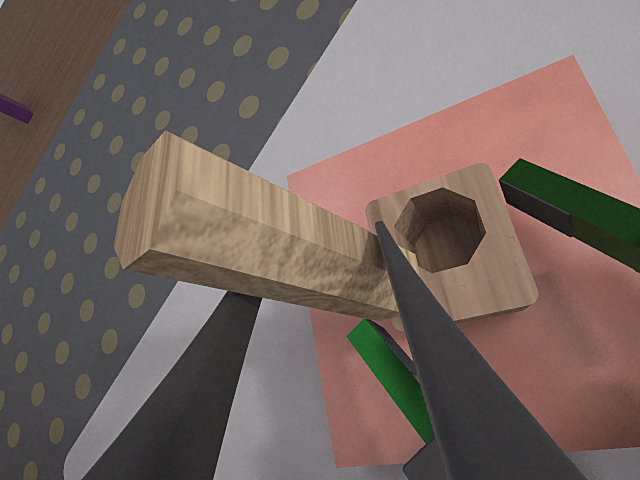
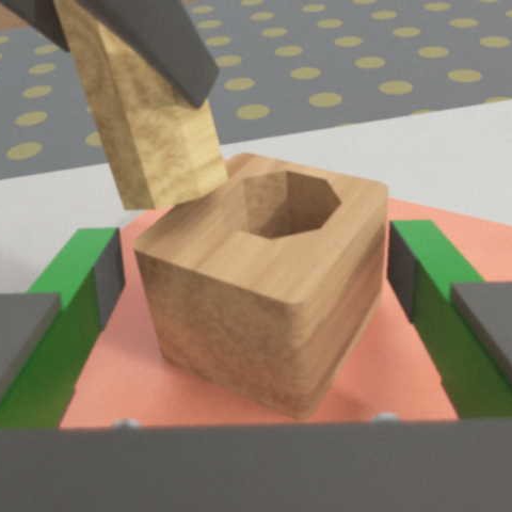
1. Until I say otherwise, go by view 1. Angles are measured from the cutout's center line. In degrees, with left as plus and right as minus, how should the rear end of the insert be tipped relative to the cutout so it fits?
-17°
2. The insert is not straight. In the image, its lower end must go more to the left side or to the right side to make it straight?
left
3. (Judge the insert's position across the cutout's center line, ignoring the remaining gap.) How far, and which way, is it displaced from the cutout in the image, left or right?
21 mm left
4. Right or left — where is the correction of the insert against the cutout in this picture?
Right
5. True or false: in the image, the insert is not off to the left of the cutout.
False
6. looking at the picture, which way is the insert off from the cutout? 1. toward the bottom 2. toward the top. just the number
1
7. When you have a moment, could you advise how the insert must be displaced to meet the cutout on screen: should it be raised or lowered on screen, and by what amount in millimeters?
Raised, 21 mm
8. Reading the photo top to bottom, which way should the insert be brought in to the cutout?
Toward the top
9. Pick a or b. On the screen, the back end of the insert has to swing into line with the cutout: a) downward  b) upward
a
